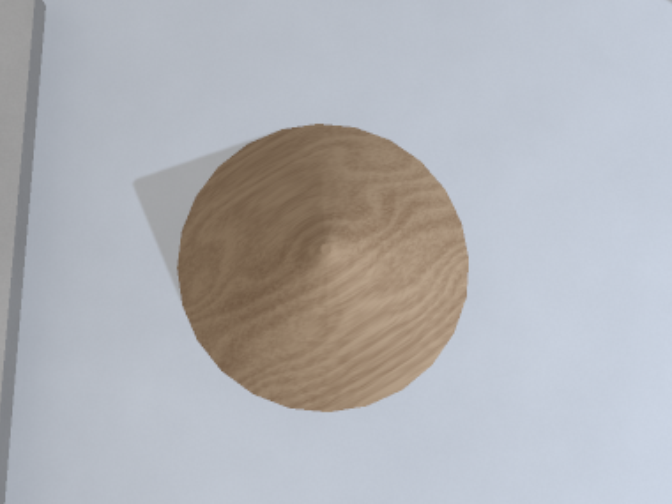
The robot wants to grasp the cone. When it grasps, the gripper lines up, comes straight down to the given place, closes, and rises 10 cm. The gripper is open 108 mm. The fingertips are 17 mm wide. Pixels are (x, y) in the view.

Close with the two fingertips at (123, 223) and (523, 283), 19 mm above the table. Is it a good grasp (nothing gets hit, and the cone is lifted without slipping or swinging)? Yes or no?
No
